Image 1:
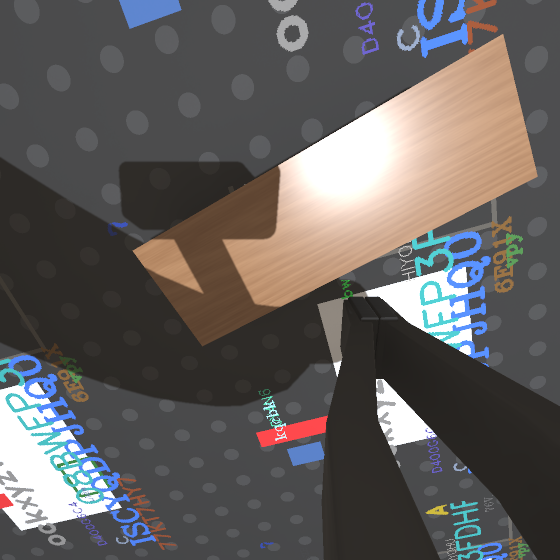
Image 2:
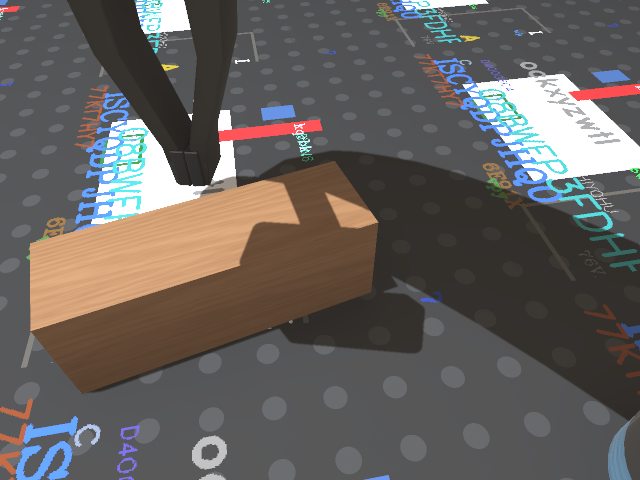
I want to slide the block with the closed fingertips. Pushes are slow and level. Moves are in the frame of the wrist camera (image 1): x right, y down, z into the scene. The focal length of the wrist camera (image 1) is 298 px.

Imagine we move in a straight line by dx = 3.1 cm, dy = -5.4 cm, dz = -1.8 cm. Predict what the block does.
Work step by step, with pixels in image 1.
The push goes from (361, 324) to (458, 188).
In image 1, it goes mostly up.
The center of mass is at (319, 207). Projected to the push's height, it's at (327, 213).
The push's line passes right of the center of mass.
Pushing up, right of the center of mass, turns it counterclockwise.
Answer: It slides, and turns counterclockwise by about 15° (seen from above).

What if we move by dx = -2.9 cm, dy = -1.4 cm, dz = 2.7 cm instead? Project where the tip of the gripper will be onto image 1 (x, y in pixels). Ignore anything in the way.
(292, 289)

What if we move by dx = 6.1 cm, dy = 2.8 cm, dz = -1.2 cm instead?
(522, 398)

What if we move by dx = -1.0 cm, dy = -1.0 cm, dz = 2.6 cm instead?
(328, 296)

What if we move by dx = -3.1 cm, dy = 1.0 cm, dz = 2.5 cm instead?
(288, 336)

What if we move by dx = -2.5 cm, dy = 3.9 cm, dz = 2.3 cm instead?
(300, 393)

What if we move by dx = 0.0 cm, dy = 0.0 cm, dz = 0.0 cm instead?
(361, 324)
